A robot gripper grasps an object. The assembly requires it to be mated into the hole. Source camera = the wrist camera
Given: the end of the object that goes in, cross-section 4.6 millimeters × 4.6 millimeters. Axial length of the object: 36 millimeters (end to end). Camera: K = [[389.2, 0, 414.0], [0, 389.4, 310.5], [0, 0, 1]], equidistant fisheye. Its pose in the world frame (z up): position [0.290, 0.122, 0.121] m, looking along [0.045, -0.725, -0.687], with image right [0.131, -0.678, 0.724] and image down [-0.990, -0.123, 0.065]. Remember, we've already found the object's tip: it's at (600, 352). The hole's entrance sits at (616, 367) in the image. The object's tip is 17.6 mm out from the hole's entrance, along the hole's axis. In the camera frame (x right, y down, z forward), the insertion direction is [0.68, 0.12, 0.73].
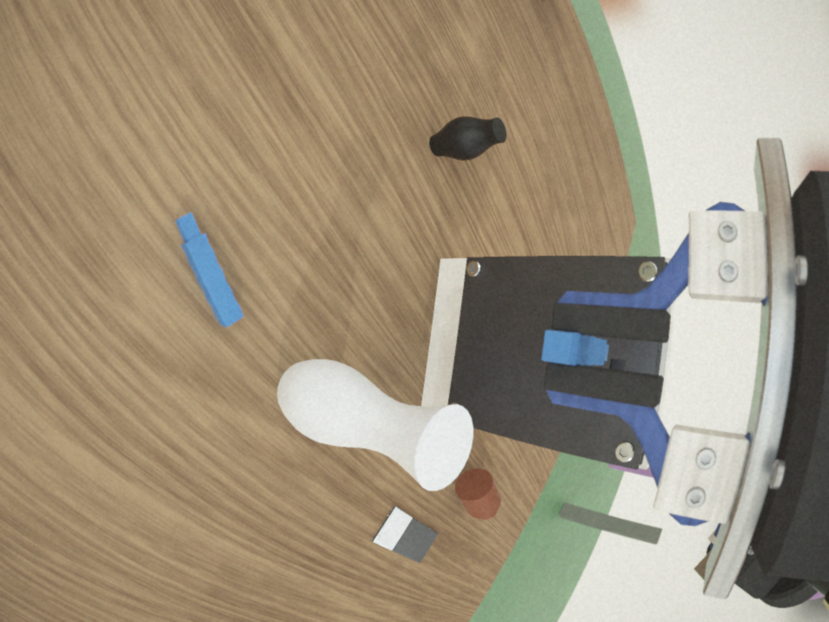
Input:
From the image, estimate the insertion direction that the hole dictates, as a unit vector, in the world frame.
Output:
[0.00, -1.00, 0.00]
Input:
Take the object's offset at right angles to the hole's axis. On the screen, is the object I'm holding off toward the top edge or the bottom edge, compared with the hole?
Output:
top
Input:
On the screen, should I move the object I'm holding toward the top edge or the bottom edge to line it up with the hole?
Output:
bottom
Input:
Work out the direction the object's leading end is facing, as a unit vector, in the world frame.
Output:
[0.00, -1.00, 0.00]
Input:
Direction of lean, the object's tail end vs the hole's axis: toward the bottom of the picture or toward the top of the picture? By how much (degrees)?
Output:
0°
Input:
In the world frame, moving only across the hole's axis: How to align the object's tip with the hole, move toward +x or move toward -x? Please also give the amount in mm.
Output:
-x, 4.4 mm
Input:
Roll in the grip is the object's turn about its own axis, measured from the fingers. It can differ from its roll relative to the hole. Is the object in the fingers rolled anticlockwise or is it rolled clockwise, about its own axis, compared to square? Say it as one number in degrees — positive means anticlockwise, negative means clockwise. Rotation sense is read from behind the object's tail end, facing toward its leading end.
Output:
0
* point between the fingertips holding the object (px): (554, 346)
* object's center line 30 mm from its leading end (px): (565, 347)
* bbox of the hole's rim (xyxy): [608, 358, 625, 376]
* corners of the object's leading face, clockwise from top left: (594, 343), (609, 344), (607, 360), (592, 359)
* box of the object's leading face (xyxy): [592, 343, 609, 360]
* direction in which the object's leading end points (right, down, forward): [0.68, 0.12, 0.73]
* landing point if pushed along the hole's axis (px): (614, 353)
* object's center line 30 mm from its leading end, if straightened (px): (565, 347)
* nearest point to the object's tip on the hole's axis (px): (603, 367)
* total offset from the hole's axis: 4.7 mm
